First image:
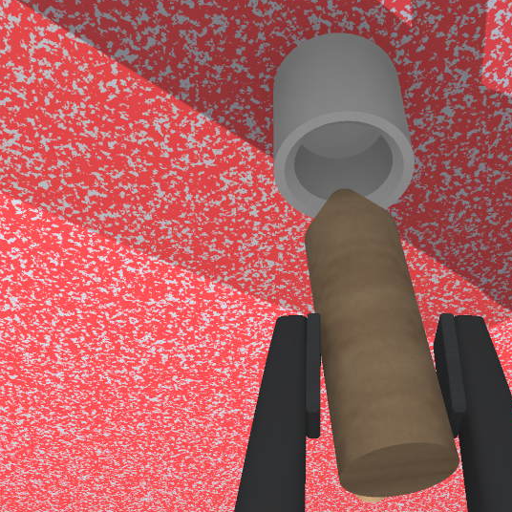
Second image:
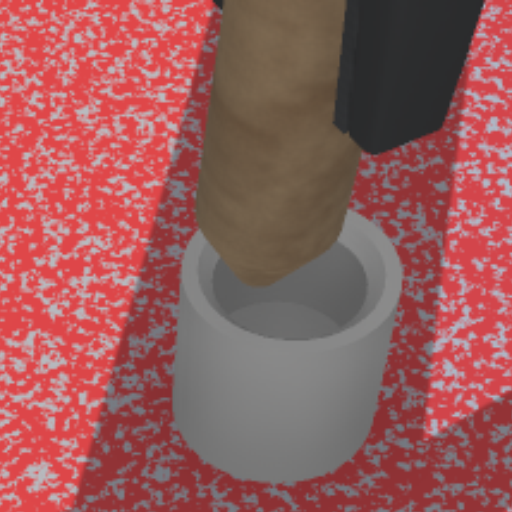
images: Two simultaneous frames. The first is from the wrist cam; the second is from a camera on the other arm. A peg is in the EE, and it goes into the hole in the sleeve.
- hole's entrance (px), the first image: [344, 171]
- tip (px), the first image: [343, 199]
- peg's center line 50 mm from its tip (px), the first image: [387, 412]
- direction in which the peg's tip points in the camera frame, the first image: [-0.12, -0.79, 0.60]
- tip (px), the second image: [257, 269]
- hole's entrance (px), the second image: [291, 271]
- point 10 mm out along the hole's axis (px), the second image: [299, 215]
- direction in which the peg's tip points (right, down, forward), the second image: [0.04, 0.51, 0.86]
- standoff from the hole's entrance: 0.26 cm
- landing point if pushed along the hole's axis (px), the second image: [255, 284]
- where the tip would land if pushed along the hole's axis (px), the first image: [342, 190]
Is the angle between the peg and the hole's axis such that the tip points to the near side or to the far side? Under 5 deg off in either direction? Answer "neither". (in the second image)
neither
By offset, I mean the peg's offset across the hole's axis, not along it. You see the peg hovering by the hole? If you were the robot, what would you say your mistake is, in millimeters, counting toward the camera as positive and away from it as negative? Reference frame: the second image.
+2.8 mm
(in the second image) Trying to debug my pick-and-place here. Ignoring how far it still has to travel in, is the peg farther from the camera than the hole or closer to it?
Closer
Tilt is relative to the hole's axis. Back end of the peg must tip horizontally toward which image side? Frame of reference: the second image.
Left
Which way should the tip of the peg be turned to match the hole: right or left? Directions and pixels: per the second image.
Right
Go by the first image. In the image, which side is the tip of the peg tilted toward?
Left
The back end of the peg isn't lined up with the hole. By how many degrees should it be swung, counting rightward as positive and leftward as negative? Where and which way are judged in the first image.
-4°
